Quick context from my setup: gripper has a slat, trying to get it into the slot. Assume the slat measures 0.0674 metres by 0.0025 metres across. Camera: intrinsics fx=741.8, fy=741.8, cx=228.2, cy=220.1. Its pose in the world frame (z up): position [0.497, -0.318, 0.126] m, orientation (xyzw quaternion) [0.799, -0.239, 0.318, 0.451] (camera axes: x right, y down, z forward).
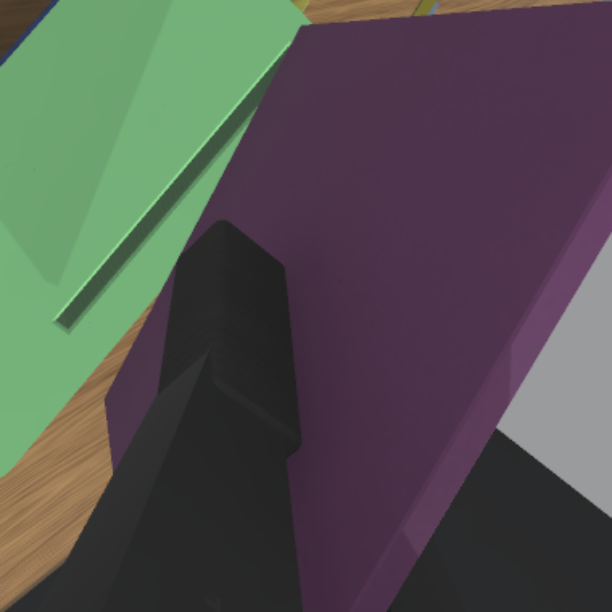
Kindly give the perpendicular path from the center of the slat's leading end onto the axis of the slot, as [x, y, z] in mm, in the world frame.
[2.8, 1.6, -1.1]
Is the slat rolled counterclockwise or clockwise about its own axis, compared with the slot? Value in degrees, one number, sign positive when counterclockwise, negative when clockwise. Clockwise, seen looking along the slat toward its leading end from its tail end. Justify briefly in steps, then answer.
Across its leading end, its midline runs from [112, 398] to [305, 31]
Matched to the slot, that would run from [68, 374] to [346, 64]
So it's rolled about 14° counterclockwise
So: +14
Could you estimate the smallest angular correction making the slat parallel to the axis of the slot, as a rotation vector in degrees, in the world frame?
[-1, 4, -5]
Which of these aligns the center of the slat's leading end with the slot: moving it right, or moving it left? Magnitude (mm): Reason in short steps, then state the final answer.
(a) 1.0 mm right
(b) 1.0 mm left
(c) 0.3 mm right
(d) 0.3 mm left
Leading end at [206, 220], slot at [180, 186]
Gap along the axis ≈ 22.5 mm
Pushed straight in, it lands at [175, 203]
Its miss has a component of 5.2 px left
Scale that way ≈ 5.2 px/mm
Offset = 5.2 / 5.2 = 1.0 mm
So: a
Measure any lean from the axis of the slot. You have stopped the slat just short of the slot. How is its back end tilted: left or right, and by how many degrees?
Left, 4°
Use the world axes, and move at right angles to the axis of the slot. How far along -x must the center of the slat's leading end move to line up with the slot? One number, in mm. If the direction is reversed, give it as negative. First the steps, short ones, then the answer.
Move right ≈ 1.0 mm, along [0.77, -0.32, 0.56]
Move toward the bottom of the picture ≈ -3.2 mm, along [-0.62, -0.60, 0.50]
x: 1.0 × 0.77 + -3.2 × -0.62 = 2.8 mm
So: -2.8
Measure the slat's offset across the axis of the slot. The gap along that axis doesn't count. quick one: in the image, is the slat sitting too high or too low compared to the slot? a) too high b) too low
b
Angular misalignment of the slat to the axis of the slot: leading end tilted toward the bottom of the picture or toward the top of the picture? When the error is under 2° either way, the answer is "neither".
Up
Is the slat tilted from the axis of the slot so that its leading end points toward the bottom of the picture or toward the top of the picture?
Up
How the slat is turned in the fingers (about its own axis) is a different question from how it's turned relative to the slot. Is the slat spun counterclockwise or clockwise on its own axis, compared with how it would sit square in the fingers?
Counterclockwise
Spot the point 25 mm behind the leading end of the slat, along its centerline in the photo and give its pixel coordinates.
[242, 264]
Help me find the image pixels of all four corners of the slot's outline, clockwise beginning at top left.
[289, 45], [300, 56], [68, 330], [55, 321]
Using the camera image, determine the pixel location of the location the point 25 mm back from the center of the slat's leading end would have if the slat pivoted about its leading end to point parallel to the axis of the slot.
[255, 248]
